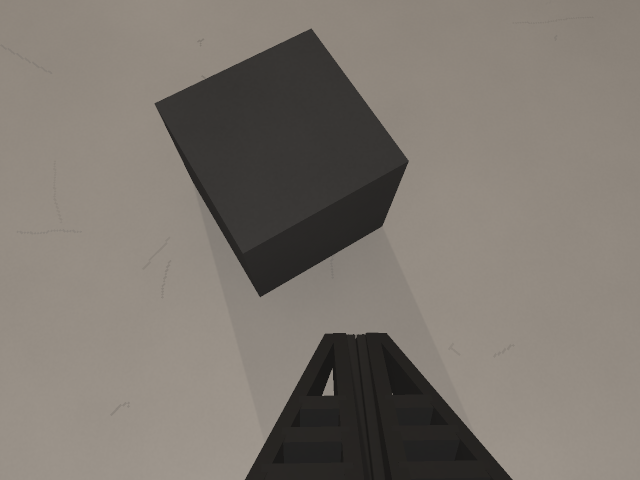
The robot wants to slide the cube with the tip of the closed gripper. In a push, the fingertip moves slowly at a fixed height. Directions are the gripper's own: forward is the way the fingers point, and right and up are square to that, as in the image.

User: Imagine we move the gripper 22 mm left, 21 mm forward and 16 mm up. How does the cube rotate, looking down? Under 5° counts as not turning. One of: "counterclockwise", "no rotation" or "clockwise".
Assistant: clockwise

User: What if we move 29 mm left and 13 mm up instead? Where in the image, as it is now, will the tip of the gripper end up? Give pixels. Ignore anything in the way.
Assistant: (201, 296)

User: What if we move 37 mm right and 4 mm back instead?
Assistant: (542, 356)
